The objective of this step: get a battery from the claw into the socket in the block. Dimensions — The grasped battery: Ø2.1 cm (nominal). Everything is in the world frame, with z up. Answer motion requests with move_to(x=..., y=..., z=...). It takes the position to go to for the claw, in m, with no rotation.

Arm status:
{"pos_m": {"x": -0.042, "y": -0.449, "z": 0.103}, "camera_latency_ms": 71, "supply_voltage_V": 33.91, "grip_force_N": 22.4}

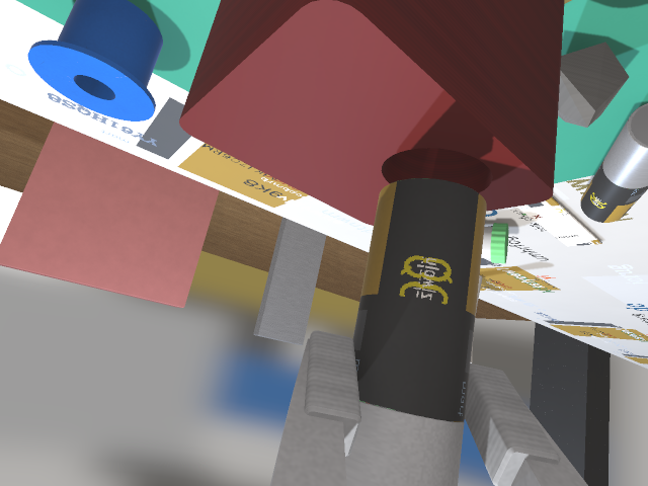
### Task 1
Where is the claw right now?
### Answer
{"x": -0.042, "y": -0.449, "z": 0.103}
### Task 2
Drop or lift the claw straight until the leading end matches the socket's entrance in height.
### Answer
move_to(x=-0.042, y=-0.449, z=0.098)
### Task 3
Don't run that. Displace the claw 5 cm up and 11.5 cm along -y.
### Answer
move_to(x=-0.042, y=-0.564, z=0.153)
